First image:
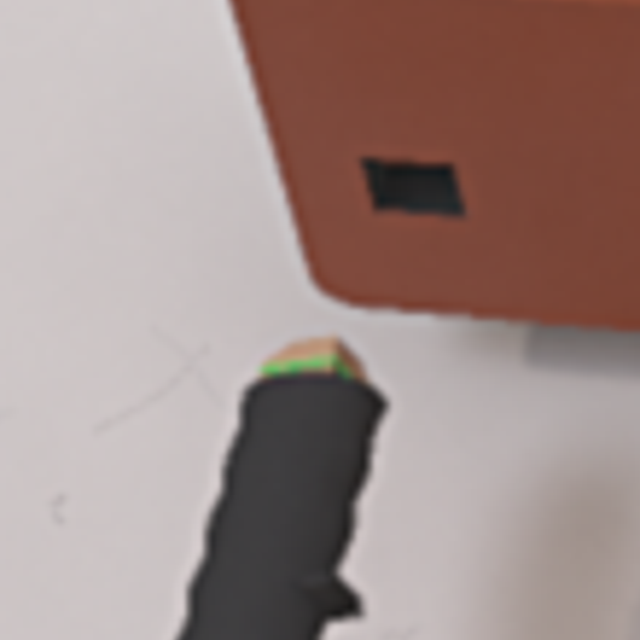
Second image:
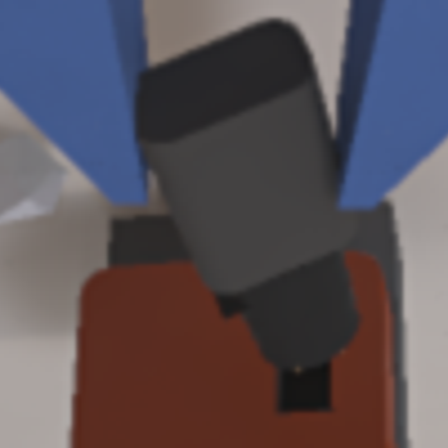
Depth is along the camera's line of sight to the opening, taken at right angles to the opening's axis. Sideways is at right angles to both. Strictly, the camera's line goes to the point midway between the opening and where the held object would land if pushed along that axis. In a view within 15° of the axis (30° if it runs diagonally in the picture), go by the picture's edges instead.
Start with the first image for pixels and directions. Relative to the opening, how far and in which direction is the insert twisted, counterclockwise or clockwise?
It's twisted 22° counterclockwise.
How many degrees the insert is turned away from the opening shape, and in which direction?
22° counterclockwise
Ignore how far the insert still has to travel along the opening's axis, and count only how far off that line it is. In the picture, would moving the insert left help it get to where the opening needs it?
No
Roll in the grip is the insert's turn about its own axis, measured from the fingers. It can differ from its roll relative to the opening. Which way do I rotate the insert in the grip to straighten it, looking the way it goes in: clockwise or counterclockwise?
clockwise
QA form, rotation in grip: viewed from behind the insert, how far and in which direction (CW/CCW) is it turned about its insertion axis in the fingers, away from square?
22° CCW
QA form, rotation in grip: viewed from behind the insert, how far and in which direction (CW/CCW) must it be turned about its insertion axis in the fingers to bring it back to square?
22° CW
